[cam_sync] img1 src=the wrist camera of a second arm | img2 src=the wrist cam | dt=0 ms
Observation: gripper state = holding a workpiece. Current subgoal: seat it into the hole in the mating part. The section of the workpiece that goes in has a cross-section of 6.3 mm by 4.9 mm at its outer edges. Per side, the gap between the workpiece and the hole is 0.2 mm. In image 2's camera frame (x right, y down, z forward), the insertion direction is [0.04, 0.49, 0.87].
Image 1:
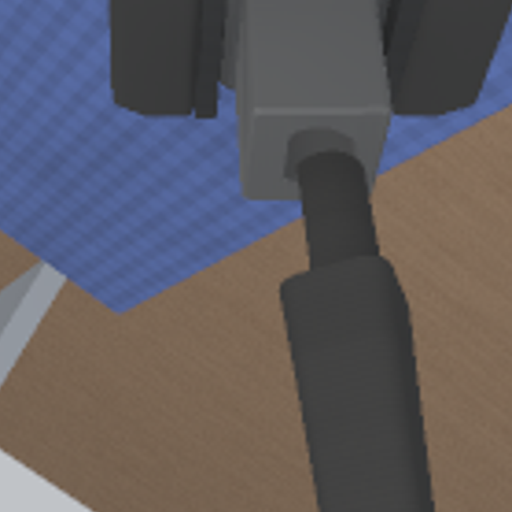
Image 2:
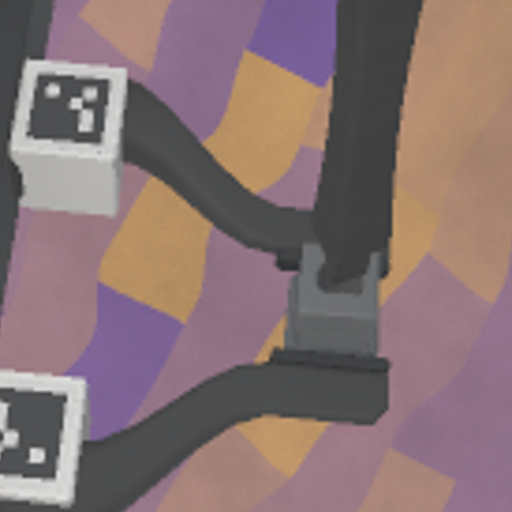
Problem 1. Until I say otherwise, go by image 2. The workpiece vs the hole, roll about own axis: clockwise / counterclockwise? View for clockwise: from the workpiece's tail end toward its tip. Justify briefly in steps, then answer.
Across its tip, its midline runs from (326, 276) to (366, 262)
Matched to the hole, that would run from (324, 268) to (367, 270)
So it's rolled about 23° counterclockwise
Answer: counterclockwise

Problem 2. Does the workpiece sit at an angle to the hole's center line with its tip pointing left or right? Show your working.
Tip at (346, 269)
50 mm back along its center line: (370, 74)
If it were straight, that would be at (382, 85)
The difference has a component of 14.5 px left
At about 9.26 px/mm, that's 14.5 / 9.26 = 1.6 mm
Its tail end leans asin(1.6 / 50) = 2° that way, so its tip points right
Answer: right

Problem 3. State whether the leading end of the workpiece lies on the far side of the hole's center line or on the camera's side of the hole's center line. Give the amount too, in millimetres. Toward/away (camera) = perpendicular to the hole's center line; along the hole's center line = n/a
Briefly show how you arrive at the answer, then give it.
Image 2: tip at (346, 269), hole at (340, 278)
Image 1: tip at (326, 176), hole at (313, 158)
Let g be the gap along the axis, d the offset away from image 2's camera, and s the offset to the right in image 2
s ≈ 0.5 mm
In image 2 it looks 1.5 mm out along the axis: 0.4 g + 0.92 d = 1.5
In image 1 it looks 1.5 mm out along the axis: 0.76 g + 0.22 d + 0.62 s = 1.5
Solving: g = 1.3 mm, d = 1.1 mm
Answer: far side, 1.1 mm

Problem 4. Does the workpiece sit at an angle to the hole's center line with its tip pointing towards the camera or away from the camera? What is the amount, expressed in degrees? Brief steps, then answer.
If it were straight, the workpiece would be seen about 24° from end-on
It's seen about 25° from end-on
Its tail end leans 25 - 24 = 1° away from the camera, so its tip points towards the camera
Answer: towards, 1°
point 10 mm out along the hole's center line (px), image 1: (323, 257)
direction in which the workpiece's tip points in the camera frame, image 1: [-0.01, -0.83, 0.56]
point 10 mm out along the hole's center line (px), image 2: (345, 250)
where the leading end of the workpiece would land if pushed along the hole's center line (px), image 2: (345, 272)
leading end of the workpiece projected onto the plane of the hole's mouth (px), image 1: (324, 164)

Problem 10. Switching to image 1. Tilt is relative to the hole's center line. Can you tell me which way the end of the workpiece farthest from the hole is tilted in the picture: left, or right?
Right

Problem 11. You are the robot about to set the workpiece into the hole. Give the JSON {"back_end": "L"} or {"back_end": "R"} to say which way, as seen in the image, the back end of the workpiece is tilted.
{"back_end": "R"}

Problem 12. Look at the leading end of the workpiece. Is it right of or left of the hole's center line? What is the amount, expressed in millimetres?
right, 0.8 mm

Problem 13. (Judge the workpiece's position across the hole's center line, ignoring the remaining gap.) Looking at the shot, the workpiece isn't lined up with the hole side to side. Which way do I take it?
Left
